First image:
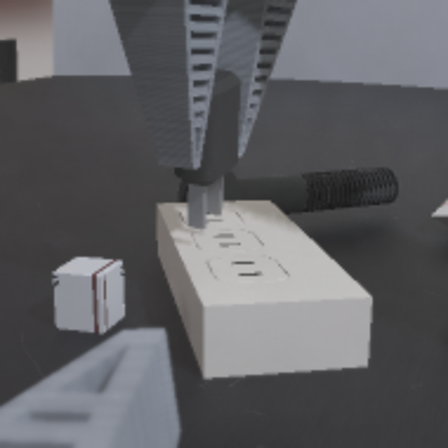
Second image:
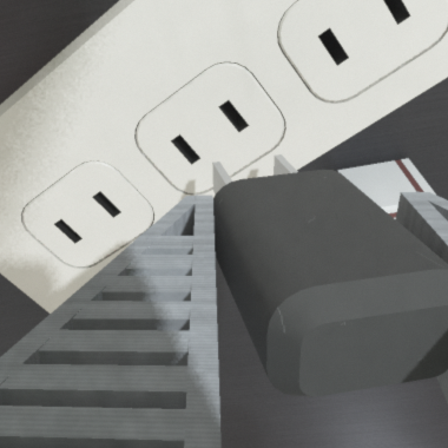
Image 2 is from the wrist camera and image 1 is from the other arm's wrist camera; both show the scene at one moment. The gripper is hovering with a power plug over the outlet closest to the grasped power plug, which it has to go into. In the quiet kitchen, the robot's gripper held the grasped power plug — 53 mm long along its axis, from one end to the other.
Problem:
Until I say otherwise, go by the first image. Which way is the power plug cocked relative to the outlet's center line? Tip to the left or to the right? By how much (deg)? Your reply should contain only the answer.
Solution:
left, 1.2°
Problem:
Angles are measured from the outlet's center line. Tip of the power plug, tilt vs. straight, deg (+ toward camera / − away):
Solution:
-12.6°
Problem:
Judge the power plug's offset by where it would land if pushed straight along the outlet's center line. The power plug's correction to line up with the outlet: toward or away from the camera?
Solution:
Away
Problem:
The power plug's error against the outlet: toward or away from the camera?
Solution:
Toward
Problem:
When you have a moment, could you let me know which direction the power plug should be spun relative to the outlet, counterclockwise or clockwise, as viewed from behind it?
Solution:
Counterclockwise
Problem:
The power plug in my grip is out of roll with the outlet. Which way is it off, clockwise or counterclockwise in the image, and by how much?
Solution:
Clockwise, by 35.8°.
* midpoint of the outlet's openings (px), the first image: (226, 240)
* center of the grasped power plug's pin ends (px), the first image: (205, 221)
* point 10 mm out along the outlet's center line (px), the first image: (227, 213)
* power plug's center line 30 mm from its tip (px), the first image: (207, 141)
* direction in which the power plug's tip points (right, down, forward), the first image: [-0.06, 0.85, 0.53]
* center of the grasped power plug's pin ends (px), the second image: (246, 172)
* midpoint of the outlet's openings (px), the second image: (209, 133)
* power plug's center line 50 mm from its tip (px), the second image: (368, 334)
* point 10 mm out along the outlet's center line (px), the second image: (211, 155)
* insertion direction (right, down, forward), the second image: [0.04, -0.52, 0.86]
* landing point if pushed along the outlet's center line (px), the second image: (243, 153)
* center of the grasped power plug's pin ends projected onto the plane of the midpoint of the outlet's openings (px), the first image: (205, 243)
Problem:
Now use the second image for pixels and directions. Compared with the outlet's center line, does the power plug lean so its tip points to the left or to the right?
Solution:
left
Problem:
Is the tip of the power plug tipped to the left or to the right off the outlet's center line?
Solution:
left
